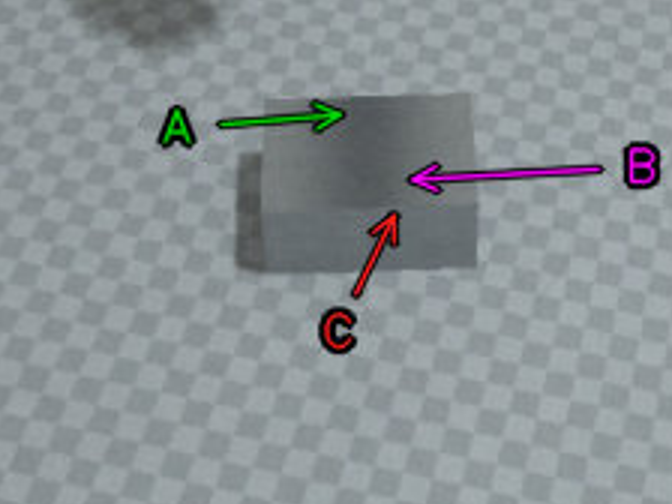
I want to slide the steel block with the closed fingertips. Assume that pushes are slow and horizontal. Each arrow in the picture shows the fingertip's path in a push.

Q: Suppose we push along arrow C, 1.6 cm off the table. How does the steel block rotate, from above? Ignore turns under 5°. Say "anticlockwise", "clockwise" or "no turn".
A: anticlockwise
